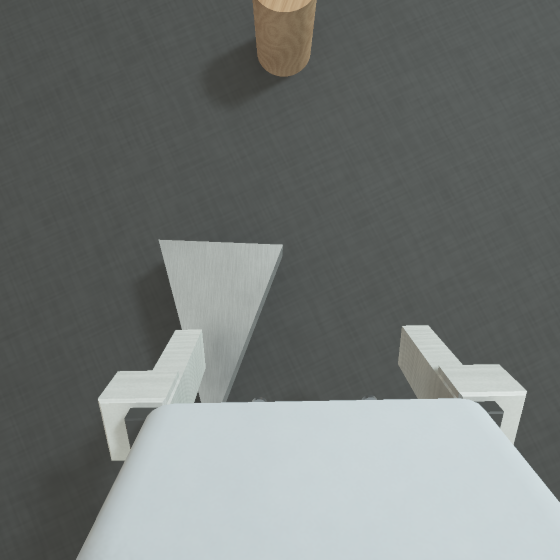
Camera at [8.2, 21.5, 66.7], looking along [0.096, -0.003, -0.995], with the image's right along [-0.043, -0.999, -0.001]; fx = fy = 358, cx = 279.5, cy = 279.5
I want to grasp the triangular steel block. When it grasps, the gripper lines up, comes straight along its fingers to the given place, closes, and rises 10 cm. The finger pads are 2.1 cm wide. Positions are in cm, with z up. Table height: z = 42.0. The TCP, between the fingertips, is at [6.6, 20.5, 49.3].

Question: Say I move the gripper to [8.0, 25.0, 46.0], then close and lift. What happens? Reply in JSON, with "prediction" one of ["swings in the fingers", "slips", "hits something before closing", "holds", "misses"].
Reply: {"prediction": "slips"}

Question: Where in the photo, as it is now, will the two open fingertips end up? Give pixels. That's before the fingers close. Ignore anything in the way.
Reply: [137, 321] and [300, 318]

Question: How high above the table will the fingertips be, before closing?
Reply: 4.0 cm
